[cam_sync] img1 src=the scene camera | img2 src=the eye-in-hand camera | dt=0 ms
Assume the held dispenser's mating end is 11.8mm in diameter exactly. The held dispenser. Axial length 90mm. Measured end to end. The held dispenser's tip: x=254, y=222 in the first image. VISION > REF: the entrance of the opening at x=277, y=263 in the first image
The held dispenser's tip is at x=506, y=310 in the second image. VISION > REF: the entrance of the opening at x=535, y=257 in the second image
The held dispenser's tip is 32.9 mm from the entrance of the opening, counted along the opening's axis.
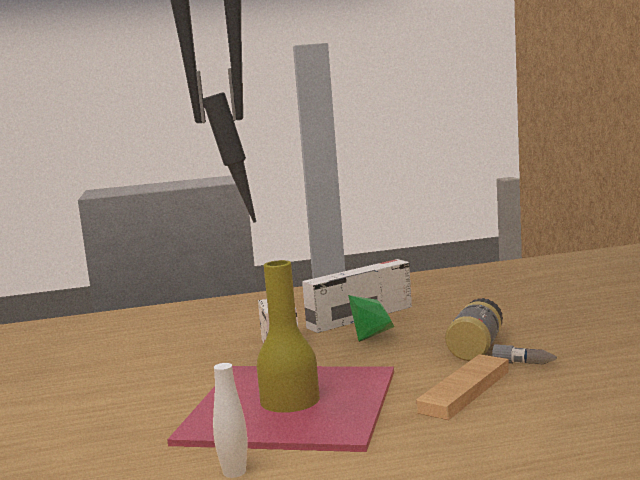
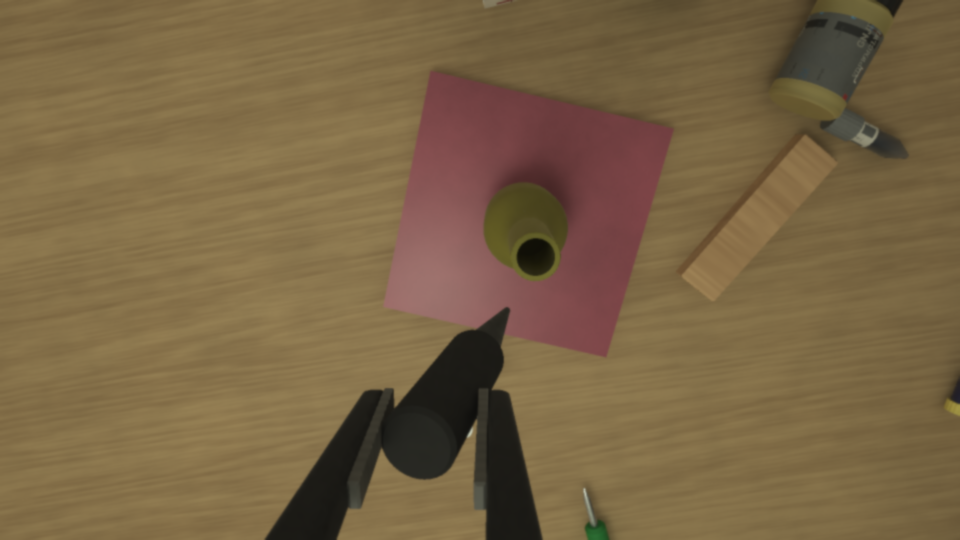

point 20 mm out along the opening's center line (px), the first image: x=274, y=235
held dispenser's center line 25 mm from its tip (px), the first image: x=243, y=188
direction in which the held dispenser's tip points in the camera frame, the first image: [0.29, 0.93, 0.21]
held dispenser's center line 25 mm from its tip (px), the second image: x=490, y=334
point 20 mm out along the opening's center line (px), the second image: x=539, y=268
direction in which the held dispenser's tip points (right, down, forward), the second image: [0.24, -0.22, 0.95]
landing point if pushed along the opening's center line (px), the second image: x=505, y=286
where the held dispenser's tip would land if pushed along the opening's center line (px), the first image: x=259, y=268
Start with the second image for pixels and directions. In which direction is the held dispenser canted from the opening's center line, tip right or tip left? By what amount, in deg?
right, 12°
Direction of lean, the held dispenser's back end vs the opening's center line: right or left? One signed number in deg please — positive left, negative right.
12
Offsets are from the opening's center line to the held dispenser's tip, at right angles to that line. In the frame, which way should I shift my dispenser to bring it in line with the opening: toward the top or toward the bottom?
top
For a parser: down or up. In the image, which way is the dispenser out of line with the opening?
down
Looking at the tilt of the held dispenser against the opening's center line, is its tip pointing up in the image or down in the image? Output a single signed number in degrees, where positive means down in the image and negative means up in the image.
-1
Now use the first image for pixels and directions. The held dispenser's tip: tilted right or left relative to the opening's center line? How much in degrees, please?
right, 12°
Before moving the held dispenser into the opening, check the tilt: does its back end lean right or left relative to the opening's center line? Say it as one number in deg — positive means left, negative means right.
12
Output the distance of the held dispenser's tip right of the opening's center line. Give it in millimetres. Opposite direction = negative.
-12.8
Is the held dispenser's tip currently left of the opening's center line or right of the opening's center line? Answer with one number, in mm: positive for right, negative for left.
-12.8
